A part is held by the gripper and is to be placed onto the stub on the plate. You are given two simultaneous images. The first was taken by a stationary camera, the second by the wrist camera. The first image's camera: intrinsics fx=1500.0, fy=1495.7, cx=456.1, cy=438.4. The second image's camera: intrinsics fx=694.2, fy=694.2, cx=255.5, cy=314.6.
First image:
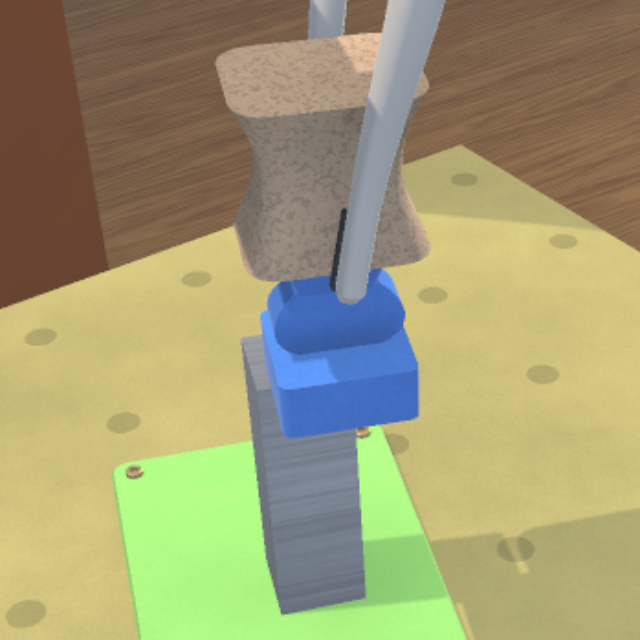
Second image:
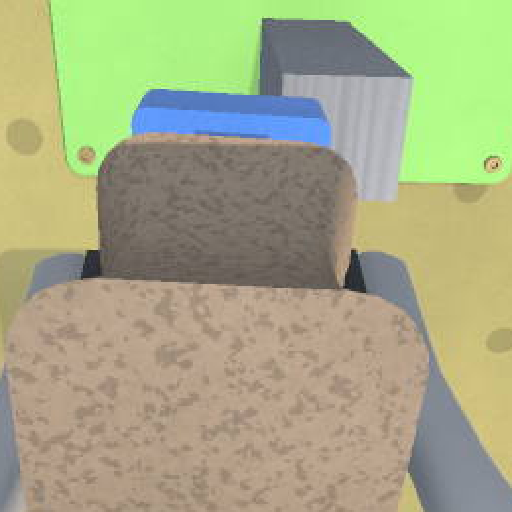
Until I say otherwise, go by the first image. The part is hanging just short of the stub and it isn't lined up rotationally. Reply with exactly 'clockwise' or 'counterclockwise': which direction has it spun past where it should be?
clockwise
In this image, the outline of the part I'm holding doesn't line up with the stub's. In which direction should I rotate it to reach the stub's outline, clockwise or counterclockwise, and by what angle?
Counterclockwise, 2°.
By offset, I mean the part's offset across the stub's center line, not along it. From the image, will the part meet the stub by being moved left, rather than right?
Yes
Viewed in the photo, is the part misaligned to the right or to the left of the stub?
Right
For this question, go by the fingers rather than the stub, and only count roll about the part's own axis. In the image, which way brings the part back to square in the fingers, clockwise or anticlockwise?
anticlockwise
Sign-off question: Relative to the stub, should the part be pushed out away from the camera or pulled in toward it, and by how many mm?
Out away from the camera, 16 mm
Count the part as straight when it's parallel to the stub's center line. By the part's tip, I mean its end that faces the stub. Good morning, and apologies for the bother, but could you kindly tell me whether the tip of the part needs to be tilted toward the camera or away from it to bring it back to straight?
Toward
